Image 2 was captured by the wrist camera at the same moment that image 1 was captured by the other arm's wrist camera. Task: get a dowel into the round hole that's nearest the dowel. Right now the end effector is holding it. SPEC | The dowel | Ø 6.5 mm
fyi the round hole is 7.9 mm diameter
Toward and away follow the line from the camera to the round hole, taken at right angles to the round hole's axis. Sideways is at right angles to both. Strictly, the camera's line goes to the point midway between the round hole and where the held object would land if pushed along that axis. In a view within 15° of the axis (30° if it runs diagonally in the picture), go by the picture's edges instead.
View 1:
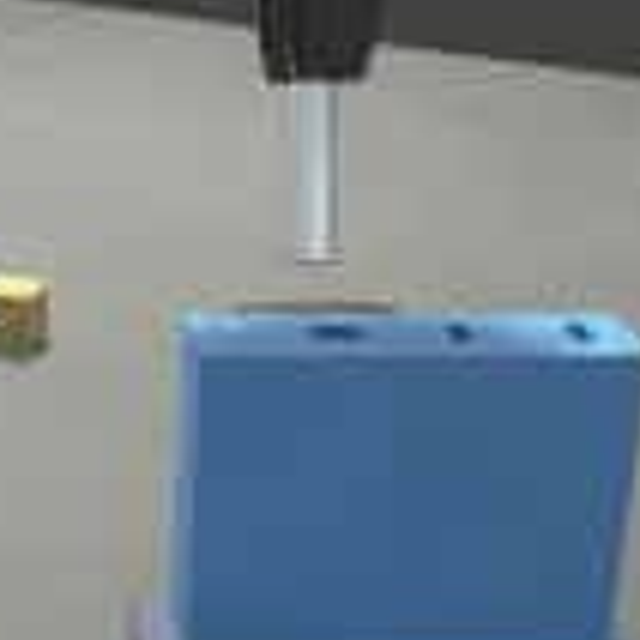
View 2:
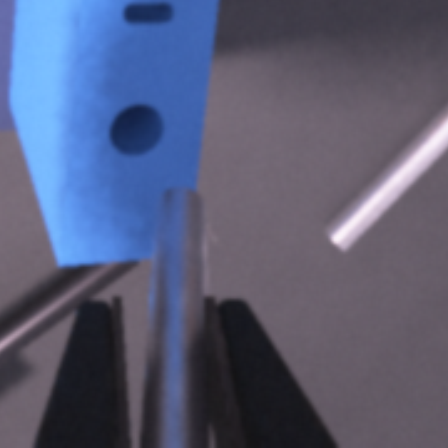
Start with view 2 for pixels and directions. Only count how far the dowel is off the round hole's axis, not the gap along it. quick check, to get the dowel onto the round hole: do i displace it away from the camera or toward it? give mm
toward the camera, 6.0 mm
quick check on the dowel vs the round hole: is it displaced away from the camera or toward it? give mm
away from the camera, 6.0 mm
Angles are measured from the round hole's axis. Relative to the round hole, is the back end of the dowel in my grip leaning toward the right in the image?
No
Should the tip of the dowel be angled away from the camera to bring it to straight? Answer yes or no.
no
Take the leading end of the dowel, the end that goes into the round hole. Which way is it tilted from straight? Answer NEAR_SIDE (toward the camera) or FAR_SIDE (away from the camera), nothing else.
FAR_SIDE
